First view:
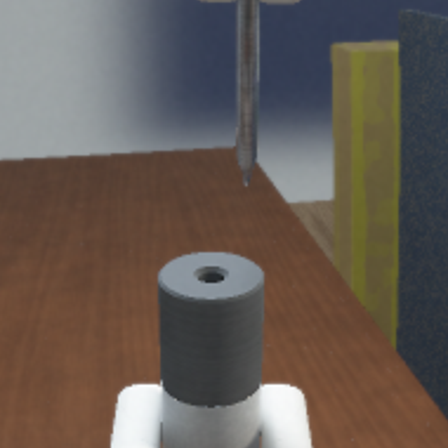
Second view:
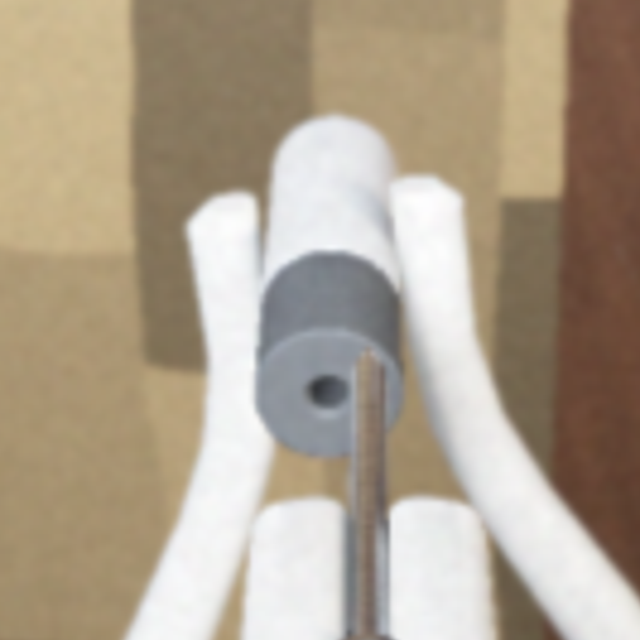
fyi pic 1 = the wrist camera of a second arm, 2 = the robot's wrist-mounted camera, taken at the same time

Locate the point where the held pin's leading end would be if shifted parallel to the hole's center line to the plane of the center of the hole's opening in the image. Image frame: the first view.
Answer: (245, 242)
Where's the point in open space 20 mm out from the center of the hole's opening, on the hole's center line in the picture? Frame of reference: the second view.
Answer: (323, 517)
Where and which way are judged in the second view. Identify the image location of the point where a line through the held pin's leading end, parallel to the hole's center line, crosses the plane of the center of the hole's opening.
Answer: (368, 300)
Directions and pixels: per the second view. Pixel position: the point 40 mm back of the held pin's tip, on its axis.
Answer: (369, 626)
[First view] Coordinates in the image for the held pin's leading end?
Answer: (246, 185)
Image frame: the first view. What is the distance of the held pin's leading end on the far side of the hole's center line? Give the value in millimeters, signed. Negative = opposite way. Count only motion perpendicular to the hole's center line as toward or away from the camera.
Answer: 10
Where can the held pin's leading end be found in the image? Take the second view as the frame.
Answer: (368, 348)
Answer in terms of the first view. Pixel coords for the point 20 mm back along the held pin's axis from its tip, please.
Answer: (248, 45)
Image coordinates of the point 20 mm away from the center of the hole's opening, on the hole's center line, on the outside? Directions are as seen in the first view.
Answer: (211, 133)
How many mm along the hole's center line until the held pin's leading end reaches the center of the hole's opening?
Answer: 9 mm
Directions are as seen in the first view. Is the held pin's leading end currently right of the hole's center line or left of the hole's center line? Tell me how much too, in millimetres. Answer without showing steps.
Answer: Right, 5 mm
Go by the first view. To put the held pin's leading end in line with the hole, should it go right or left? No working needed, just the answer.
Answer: Left
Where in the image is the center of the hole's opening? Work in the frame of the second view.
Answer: (327, 397)
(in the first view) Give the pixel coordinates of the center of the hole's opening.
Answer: (211, 274)
